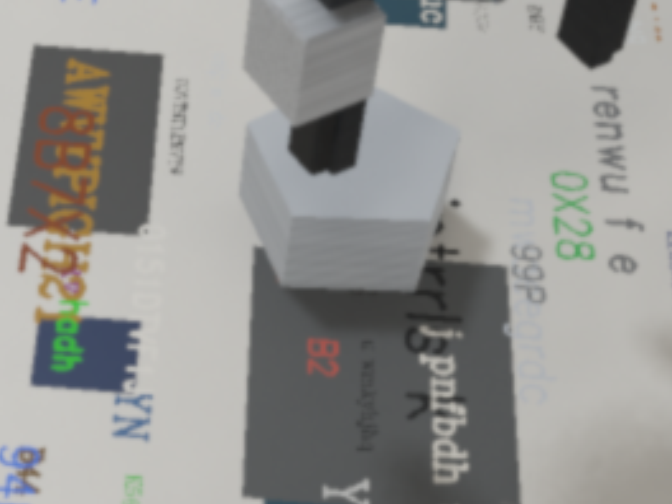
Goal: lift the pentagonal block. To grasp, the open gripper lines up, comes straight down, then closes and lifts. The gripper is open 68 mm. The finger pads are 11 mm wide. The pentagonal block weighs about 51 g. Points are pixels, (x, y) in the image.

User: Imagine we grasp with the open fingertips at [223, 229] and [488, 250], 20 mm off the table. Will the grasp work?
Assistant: Yes
